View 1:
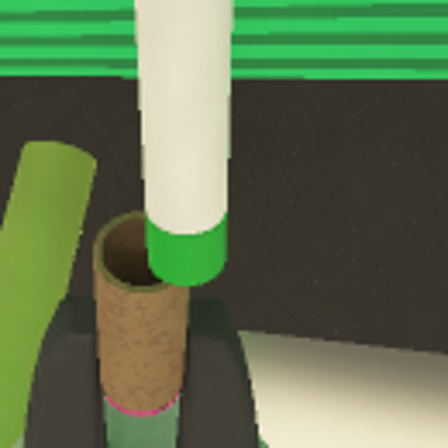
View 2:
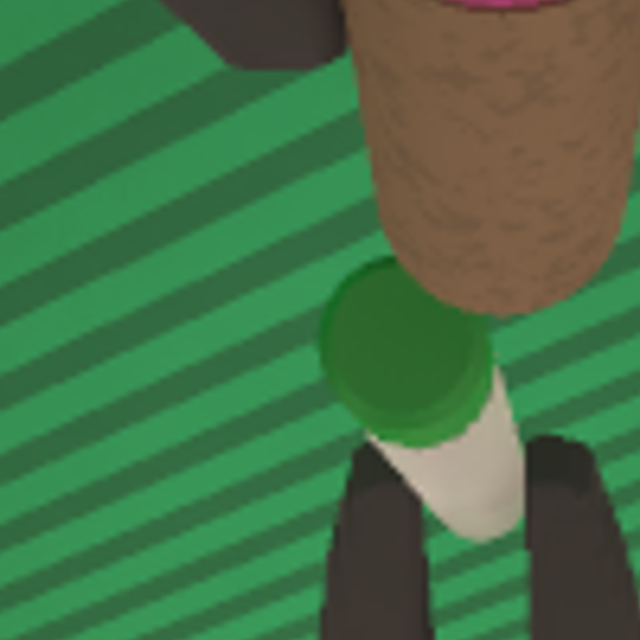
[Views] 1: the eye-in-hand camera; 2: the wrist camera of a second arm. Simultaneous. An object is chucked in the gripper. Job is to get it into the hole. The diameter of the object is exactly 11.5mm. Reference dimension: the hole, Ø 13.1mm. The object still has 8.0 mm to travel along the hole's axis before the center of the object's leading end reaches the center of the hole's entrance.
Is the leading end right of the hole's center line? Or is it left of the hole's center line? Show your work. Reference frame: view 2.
Leading end at (401, 340), hole at (501, 190)
Gap along the axis ≈ 8.0 mm
Pushed straight in, it lands at (395, 301)
Its miss has a component of 114.3 px left
Scale that way ≈ 15.99 px/mm
Offset = 114.3 / 15.99 = 7.1 mm
Answer: Left
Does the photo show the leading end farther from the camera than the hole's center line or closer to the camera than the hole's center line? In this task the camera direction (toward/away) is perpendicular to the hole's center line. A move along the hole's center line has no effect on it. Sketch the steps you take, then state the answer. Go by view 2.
View 2: leading end at (401, 340), hole at (501, 190)
View 1: leading end at (186, 260), hole at (142, 251)
Let g be the gap along the axis, d the offset away from view 2's camera, and s the offset to the right in view 2
s ≈ -7.2 mm
In view 2 it looks 9.3 mm out along the axis: 0.35 g - 0.93 d - 0.07 s = 9.3
In view 1 it looks -1.3 mm out along the axis: 0.56 g + 0.82 d + 0.07 s = -1.3
Solving: g = 8.0 mm, d = -6.4 mm
Answer: Closer
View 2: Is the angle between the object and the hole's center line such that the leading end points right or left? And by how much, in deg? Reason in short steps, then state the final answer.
Leading end at (401, 340)
50 mm back along its center line: (451, 434)
If it were straight, that would be at (428, 505)
The difference has a component of 28.3 px right
At about 10.99 px/mm, that's 28.3 / 10.99 = 2.6 mm
Its tail end leans asin(2.6 / 50) = 3° that way, so its leading end points left
Answer: Left, 3°
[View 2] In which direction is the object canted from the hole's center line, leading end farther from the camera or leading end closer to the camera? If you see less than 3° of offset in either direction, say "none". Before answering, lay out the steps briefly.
Leading end at (401, 340)
50 mm back along its center line: (451, 434)
If it were straight, that would be at (428, 505)
The difference has a component of 67.4 px farther from the camera
At about 10.99 px/mm, that's 67.4 / 10.99 = 6.1 mm
Its tail end leans asin(6.1 / 50) = 7° that way, so its leading end points closer to the camera
Answer: Closer
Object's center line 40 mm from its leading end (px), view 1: (184, 45)
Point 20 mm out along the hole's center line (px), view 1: (142, 172)
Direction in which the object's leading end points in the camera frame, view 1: [0.02, 0.70, 0.72]
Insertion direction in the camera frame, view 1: [-0.02, 0.60, 0.80]
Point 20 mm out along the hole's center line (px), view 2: (501, 293)
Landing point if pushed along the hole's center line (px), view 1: (184, 289)
